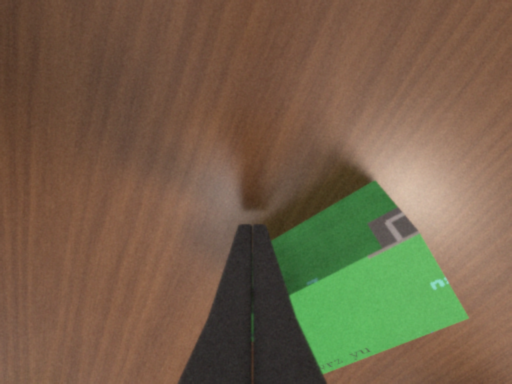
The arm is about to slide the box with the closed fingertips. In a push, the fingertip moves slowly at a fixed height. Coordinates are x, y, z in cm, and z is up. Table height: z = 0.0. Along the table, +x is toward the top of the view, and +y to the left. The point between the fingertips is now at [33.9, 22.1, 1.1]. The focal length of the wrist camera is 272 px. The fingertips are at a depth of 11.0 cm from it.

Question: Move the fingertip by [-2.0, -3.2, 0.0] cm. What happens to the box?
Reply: It slides along with almost no turn.

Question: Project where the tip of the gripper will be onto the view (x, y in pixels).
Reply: [323, 265]
